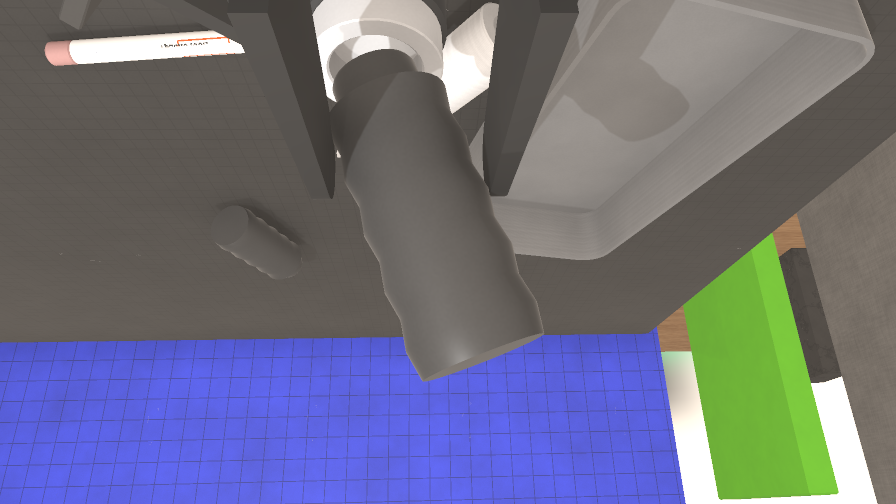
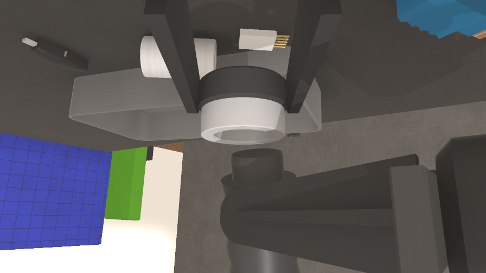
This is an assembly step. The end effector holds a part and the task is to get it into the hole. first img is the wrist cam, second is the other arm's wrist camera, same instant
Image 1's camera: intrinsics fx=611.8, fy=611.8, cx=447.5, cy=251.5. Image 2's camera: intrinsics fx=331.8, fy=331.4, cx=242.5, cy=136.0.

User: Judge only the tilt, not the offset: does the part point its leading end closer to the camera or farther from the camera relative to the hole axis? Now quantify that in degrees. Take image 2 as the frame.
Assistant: Closer, 20°
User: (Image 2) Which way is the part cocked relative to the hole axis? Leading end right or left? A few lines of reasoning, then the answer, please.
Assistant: Leading end at (256, 152)
30 mm back along its center line: (261, 223)
If it were straight, that would be at (257, 229)
The difference has a component of 4.7 px right
At about 2.51 px/mm, that's 4.7 / 2.51 = 1.9 mm
Its back end leans asin(1.9 / 30) = 4° that way, so its leading end points left
Answer: Left
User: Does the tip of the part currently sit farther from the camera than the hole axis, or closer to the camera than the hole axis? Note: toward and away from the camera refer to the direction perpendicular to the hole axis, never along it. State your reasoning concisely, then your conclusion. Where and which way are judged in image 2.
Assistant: Image 2: leading end at (256, 152), hole at (242, 136)
Image 1: leading end at (372, 75), hole at (375, 70)
Let g be the gap along the axis, d the offset away from image 2's camera, and s the offset to the right in image 2
s ≈ 5.6 mm
In image 2 it looks 6.6 mm out along the axis: 0.98 g + 0.22 d = 6.6
In image 1 it looks -0.7 mm across the axis (right is positive): 0.86 d + 0.51 s = -0.7
Solving: g = 7.7 mm, d = -4.1 mm
Answer: Closer
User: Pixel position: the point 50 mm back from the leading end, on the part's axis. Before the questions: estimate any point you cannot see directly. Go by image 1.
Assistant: (445, 260)
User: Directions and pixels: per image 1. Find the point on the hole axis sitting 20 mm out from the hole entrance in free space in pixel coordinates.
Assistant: (375, 134)
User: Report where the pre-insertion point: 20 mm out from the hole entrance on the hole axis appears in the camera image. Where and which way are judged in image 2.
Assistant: (242, 184)
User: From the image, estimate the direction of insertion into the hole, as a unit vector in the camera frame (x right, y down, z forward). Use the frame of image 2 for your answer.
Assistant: [0.00, -0.97, 0.22]
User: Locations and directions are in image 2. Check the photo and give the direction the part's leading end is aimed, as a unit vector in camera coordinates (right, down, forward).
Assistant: [-0.07, -0.99, -0.13]
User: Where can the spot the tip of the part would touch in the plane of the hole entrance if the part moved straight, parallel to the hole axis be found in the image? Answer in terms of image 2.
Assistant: (256, 134)
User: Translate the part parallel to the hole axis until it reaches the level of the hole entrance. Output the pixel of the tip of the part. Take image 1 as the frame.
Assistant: (373, 51)
